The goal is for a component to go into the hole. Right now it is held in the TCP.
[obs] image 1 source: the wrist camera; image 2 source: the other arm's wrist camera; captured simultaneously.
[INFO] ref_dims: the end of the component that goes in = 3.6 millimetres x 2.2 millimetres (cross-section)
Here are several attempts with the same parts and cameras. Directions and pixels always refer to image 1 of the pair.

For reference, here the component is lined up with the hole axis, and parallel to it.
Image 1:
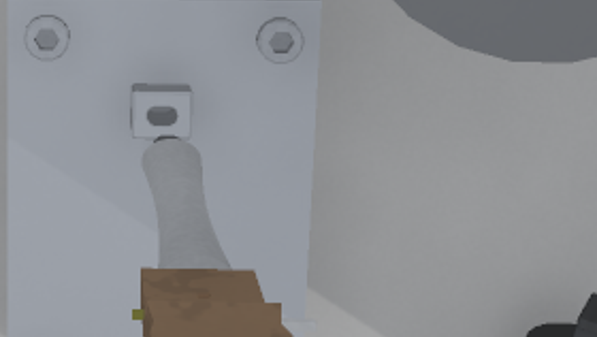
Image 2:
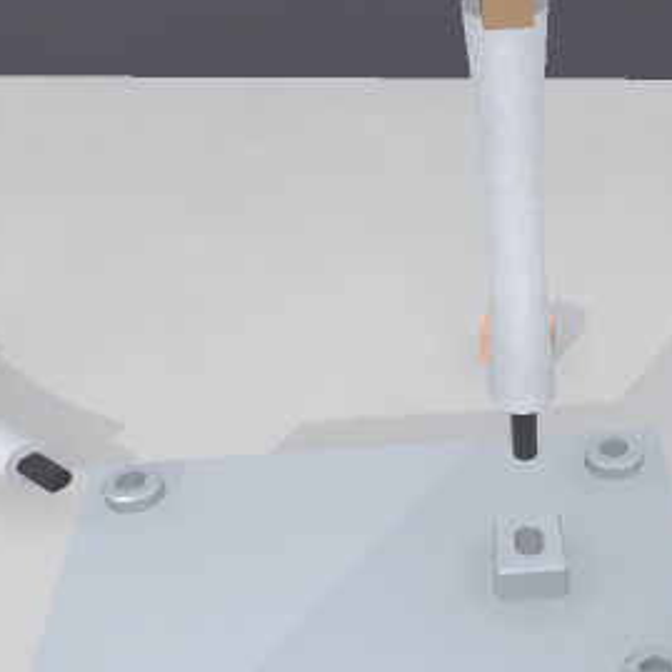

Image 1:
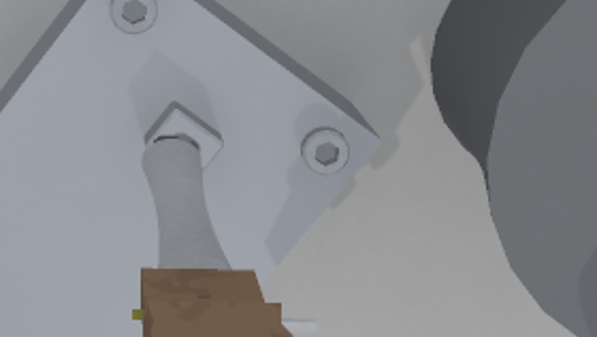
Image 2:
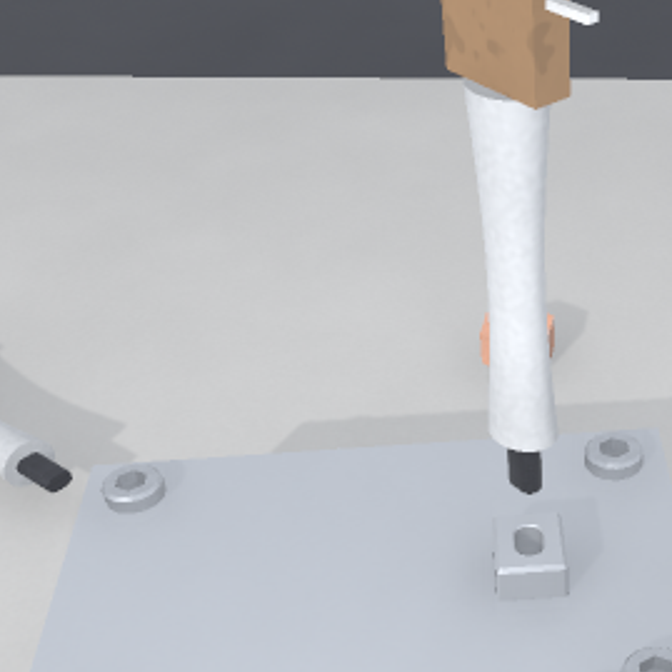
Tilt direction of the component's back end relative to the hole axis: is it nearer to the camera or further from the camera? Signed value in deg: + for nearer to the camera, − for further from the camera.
0
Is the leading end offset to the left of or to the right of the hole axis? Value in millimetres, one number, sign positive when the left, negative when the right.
2.0

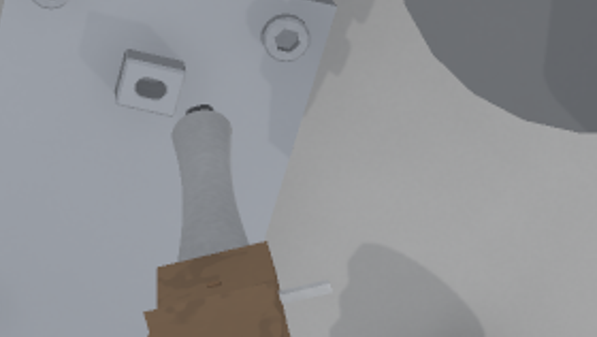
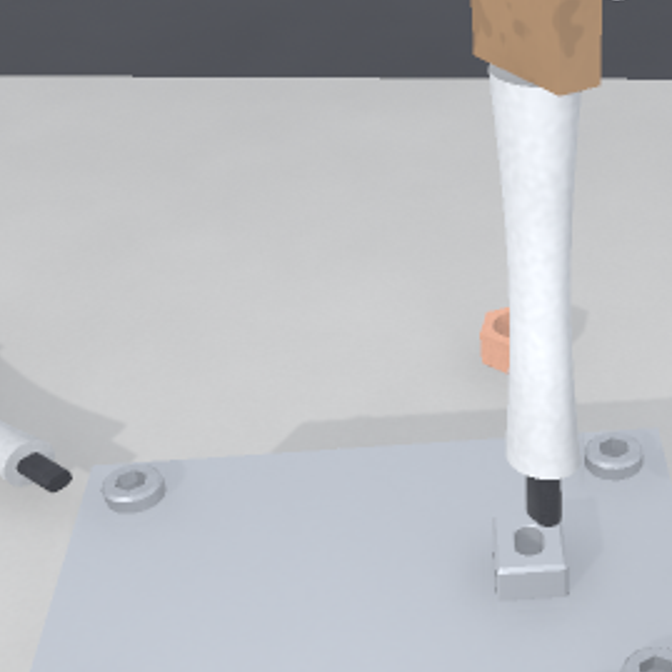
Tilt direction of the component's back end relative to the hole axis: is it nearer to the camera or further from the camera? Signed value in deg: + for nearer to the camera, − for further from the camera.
2
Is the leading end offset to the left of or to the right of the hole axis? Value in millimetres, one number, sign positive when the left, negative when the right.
-5.6

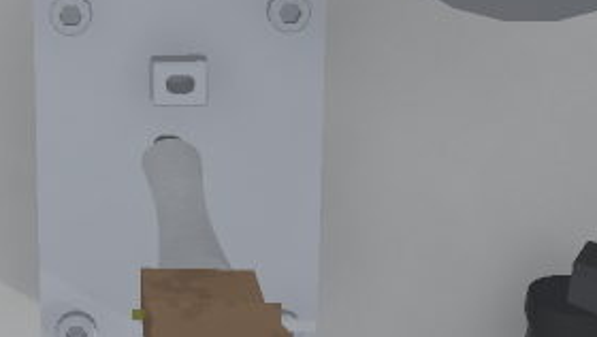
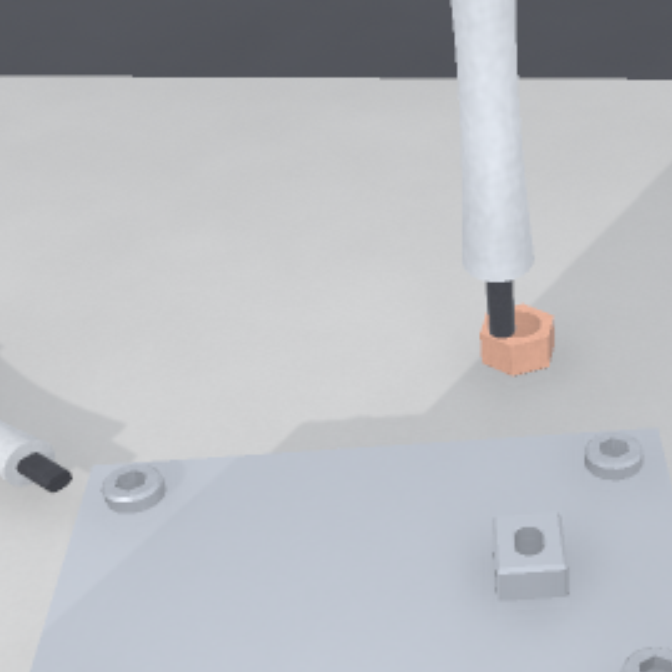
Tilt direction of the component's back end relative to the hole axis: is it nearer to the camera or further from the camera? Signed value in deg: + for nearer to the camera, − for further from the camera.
0
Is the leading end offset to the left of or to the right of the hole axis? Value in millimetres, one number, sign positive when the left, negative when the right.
3.5

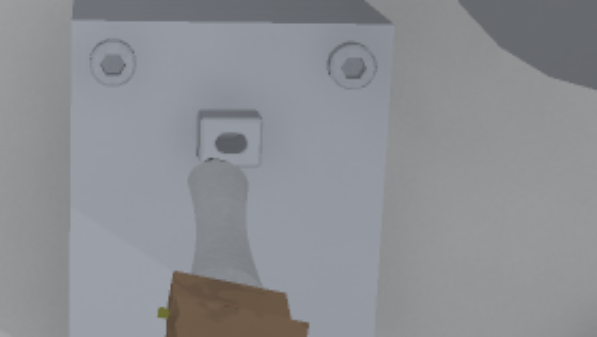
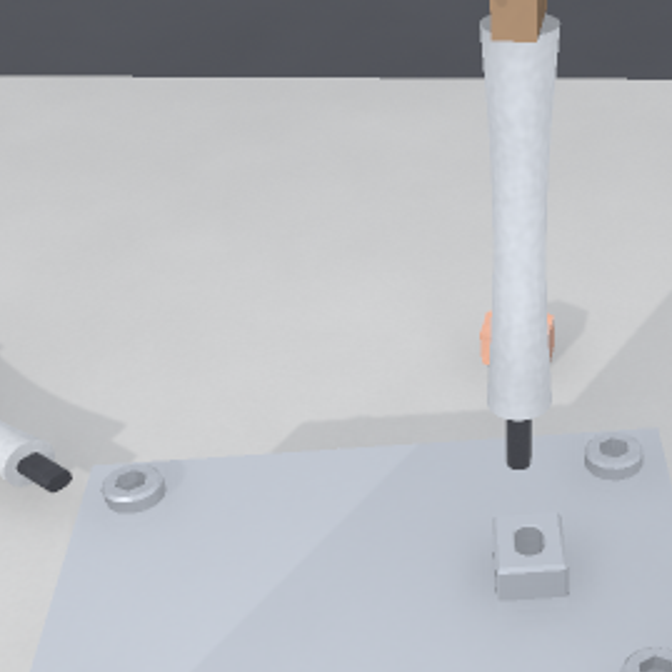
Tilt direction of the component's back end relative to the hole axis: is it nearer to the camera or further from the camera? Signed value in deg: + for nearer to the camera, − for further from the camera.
4
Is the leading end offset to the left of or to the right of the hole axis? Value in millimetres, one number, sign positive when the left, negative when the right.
2.7

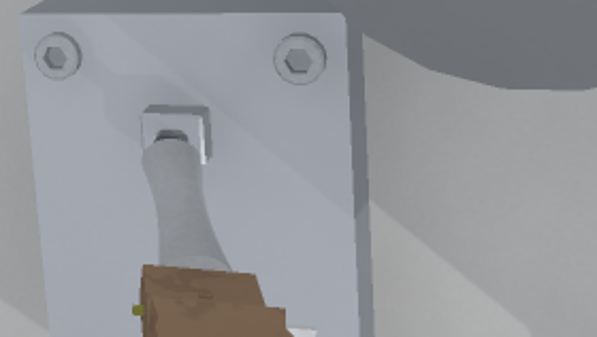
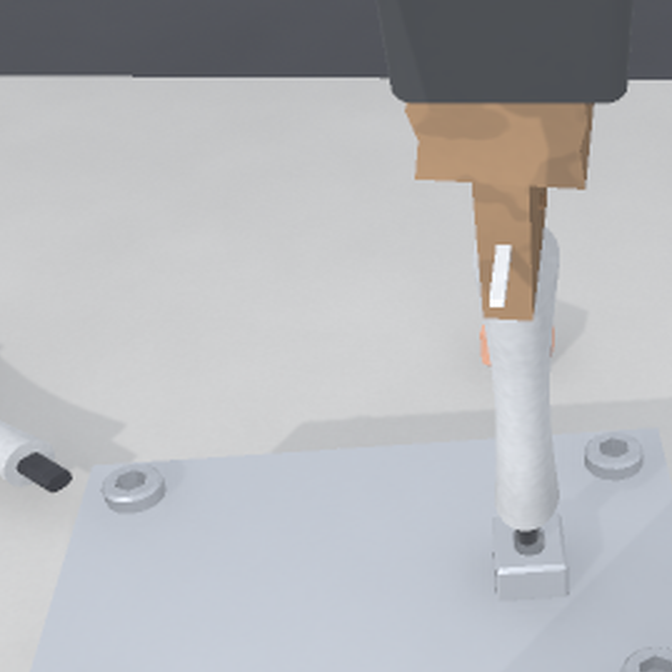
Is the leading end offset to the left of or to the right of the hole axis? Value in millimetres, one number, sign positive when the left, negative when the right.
0.1
